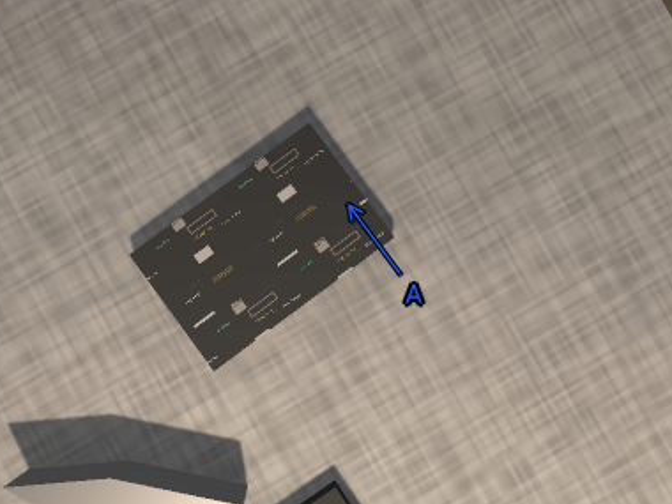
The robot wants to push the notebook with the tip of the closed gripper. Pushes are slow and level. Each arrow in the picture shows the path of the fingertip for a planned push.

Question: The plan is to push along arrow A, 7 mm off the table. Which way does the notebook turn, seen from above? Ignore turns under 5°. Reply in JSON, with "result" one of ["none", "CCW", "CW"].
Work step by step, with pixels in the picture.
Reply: The push goes from (400, 273) to (348, 205).
In the picture, it goes mostly up.
The center of mass is at (262, 246).
The push's line passes right of the center of mass.
Pushing up, right of the center of mass, turns it counterclockwise.
Answer: {"result": "CCW"}
